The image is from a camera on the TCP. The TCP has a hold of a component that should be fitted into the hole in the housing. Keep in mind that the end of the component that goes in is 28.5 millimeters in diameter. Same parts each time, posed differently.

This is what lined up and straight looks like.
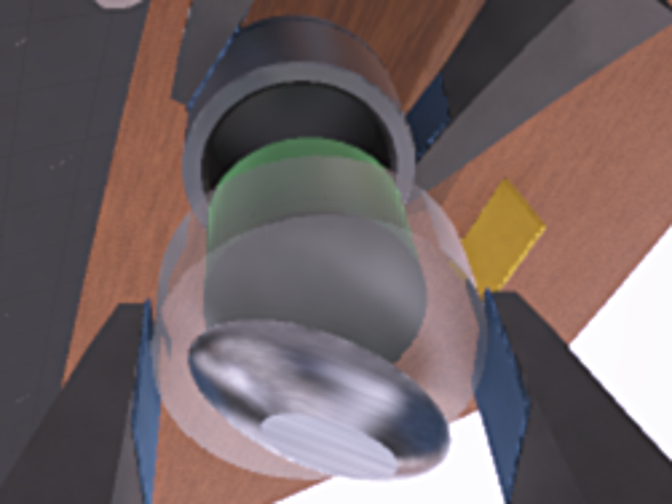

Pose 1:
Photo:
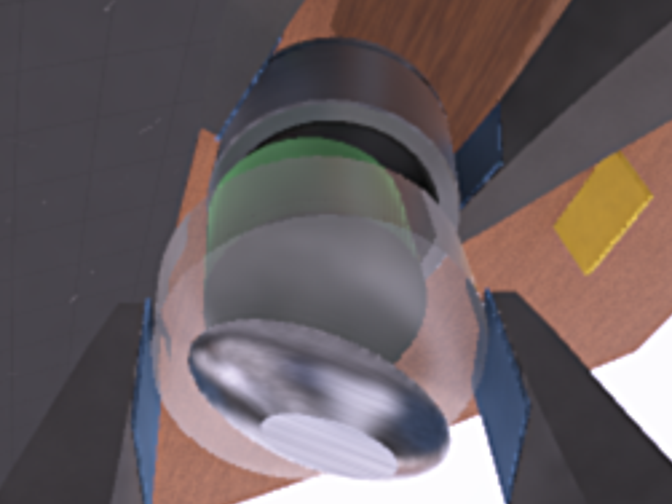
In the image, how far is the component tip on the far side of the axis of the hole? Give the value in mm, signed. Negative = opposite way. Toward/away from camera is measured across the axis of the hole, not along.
0

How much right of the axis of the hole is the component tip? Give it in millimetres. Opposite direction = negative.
-4

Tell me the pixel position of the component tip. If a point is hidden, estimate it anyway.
[305, 222]

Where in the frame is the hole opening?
[332, 215]

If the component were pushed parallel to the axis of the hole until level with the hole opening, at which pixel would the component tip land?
[306, 214]
